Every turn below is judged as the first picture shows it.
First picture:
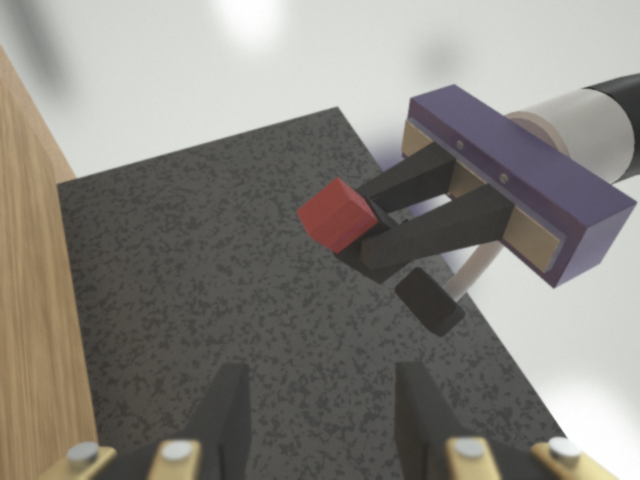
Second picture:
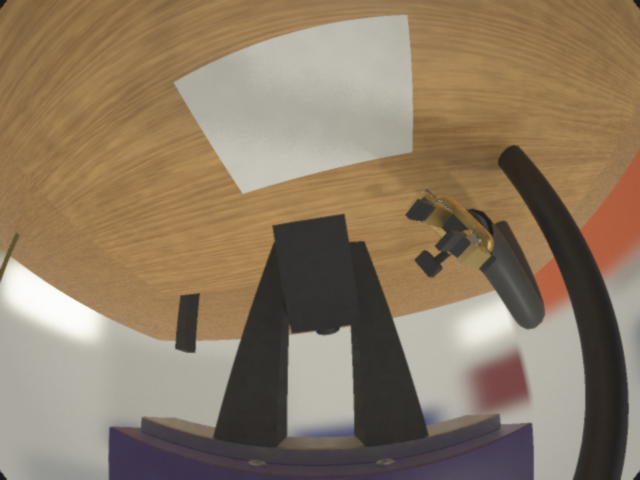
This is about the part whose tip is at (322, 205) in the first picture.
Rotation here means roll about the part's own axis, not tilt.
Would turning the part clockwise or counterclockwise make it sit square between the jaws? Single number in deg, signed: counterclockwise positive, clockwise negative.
8.7
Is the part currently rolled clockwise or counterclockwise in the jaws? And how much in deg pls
Clockwise, 8.7°
